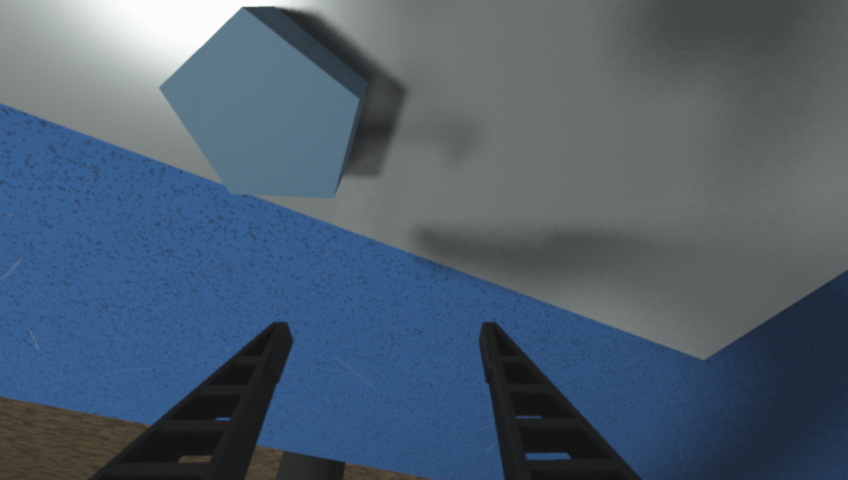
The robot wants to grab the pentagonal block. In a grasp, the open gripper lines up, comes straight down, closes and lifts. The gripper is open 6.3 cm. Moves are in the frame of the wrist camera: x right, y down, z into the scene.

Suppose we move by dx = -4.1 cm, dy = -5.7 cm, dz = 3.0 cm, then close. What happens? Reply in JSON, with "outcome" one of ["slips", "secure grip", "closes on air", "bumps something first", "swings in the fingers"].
{"outcome": "secure grip"}

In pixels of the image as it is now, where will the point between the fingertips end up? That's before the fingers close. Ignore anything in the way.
(297, 177)

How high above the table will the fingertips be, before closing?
1.6 cm

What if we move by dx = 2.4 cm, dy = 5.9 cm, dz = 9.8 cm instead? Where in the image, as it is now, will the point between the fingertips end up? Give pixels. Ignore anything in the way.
(442, 382)

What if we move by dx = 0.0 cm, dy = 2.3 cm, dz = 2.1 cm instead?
(392, 374)

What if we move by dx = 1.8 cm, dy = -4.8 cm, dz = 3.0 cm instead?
(436, 199)

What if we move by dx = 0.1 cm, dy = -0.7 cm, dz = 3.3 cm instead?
(397, 295)

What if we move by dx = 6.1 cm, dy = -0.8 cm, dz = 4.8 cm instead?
(523, 287)

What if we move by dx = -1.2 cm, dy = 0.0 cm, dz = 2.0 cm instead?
(362, 317)

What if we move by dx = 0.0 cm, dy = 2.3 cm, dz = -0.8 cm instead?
(382, 414)
